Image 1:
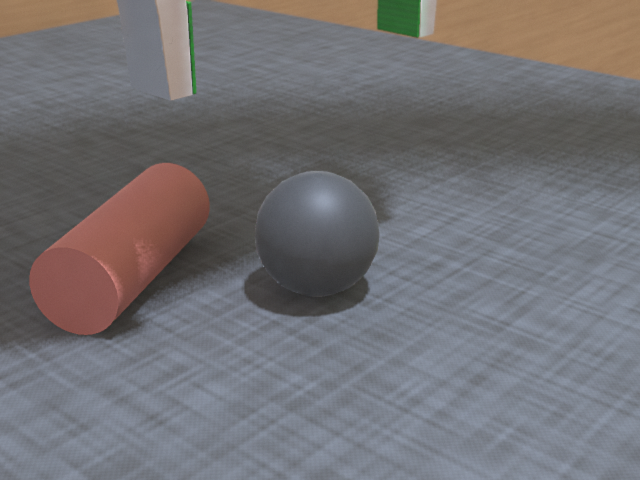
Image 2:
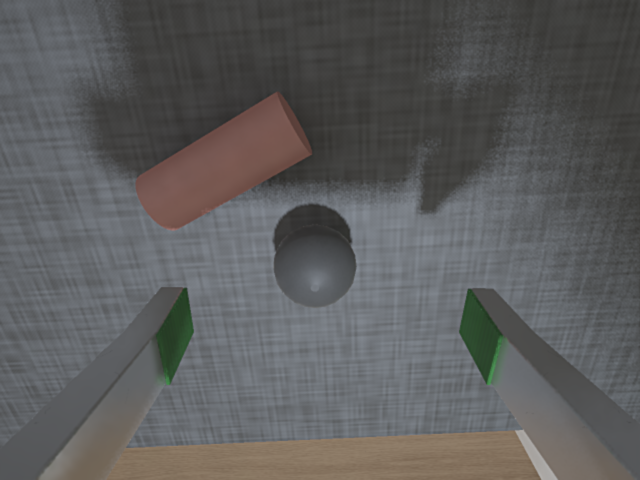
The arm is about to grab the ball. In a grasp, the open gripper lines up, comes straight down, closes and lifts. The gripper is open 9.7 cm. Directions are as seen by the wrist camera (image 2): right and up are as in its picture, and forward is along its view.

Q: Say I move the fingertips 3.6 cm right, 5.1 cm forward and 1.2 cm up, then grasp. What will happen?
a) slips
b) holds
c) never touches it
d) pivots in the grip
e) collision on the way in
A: e

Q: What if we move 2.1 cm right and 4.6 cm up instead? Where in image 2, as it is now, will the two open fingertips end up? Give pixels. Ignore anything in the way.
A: (249, 179) and (520, 181)

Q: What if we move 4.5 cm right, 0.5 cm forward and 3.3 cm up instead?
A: (317, 218) and (578, 220)
